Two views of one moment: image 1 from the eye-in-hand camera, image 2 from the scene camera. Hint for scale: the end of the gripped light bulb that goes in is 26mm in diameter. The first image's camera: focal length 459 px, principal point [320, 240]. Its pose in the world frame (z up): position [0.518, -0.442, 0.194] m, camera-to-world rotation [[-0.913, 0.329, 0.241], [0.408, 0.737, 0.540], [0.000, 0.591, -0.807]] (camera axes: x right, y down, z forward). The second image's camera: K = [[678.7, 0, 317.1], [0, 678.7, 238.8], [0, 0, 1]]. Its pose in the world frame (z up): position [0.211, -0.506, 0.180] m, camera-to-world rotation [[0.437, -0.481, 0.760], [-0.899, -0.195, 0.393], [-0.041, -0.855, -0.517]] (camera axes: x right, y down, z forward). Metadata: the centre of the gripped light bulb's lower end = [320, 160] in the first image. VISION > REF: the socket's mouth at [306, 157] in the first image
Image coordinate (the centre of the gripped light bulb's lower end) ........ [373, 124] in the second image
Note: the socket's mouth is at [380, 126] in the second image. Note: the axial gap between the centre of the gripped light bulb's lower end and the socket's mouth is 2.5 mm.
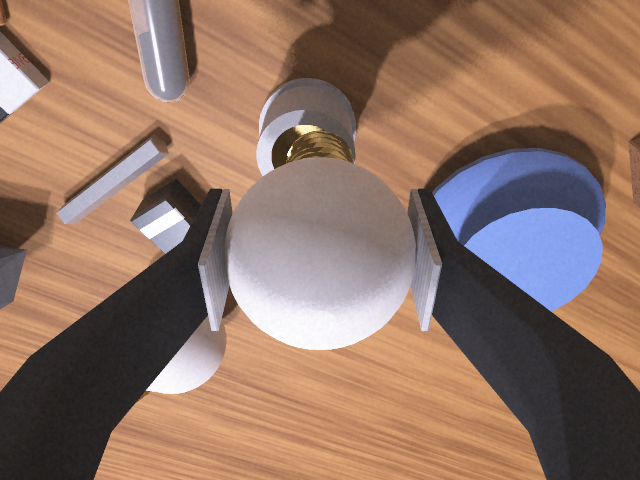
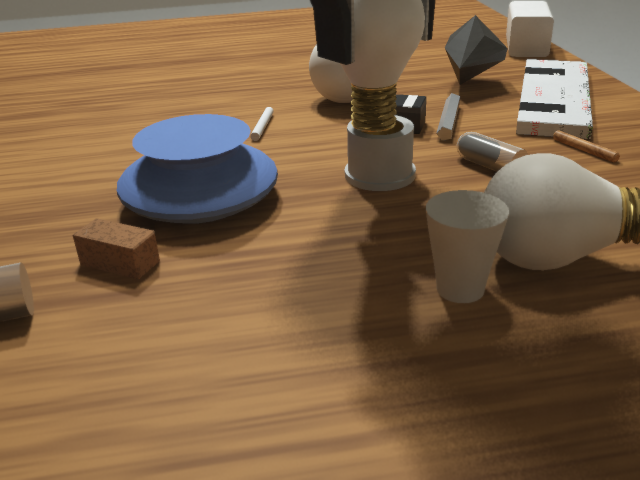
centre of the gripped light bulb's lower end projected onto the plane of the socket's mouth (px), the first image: [320, 157]

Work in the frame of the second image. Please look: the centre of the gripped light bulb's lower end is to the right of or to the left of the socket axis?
left

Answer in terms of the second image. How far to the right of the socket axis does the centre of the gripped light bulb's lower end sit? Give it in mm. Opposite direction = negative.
-3.8
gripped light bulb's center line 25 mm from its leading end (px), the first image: [320, 193]
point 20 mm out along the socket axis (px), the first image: [304, 183]

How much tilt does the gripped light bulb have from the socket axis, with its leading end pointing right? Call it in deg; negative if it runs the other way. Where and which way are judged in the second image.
0
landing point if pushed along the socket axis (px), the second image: [373, 128]

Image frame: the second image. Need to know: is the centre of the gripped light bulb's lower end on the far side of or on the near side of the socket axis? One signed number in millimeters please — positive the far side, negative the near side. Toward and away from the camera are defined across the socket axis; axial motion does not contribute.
-3.9

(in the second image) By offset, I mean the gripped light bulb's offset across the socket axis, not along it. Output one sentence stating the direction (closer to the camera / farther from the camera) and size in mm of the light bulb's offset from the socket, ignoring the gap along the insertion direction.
The light bulb is 3.9 mm closer to the camera.
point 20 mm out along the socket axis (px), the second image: [380, 92]

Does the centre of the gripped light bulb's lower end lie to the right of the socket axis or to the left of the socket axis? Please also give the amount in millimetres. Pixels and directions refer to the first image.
5.4 mm right

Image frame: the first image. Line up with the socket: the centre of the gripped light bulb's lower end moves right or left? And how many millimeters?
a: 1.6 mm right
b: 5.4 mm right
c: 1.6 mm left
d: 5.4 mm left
d
